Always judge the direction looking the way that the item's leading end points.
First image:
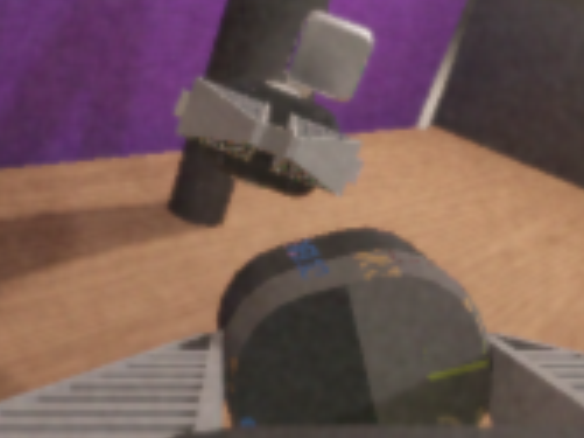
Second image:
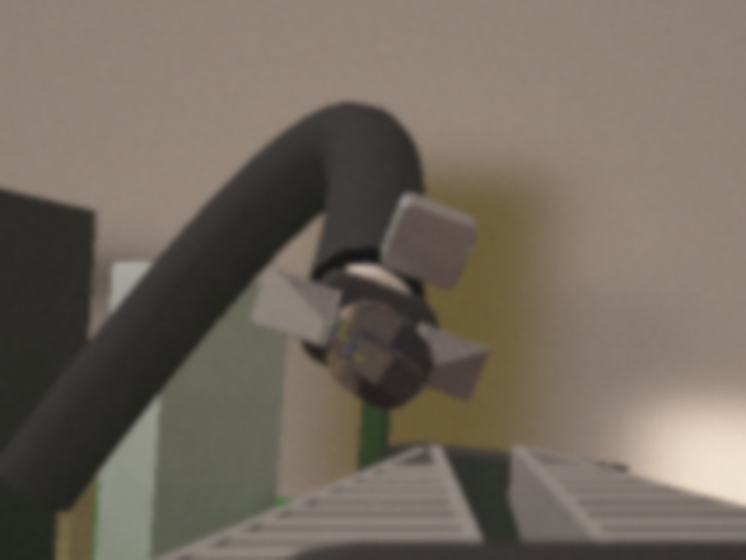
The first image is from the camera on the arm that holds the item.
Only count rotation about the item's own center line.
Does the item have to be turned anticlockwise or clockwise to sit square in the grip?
clockwise
